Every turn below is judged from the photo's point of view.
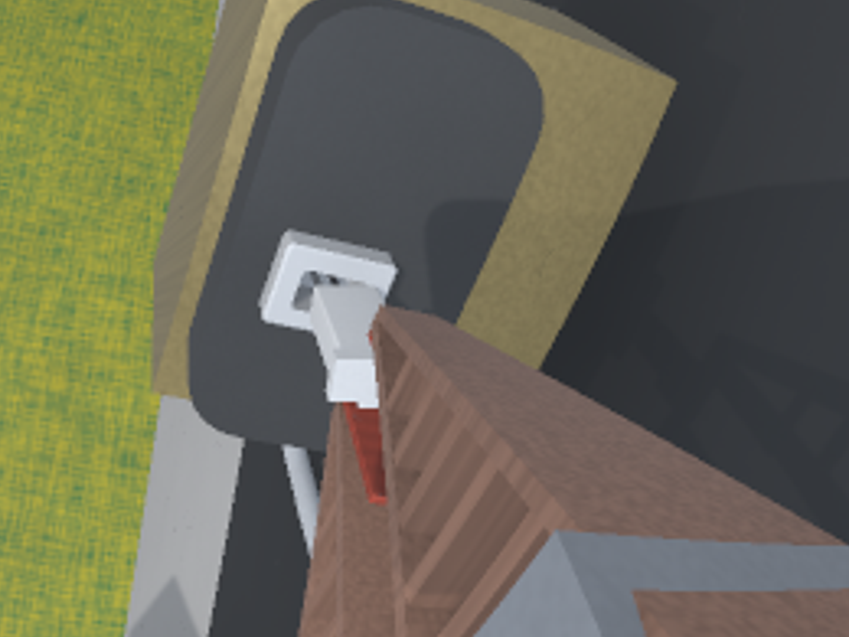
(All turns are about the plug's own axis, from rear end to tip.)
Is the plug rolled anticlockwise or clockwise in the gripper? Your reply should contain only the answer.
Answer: Anticlockwise
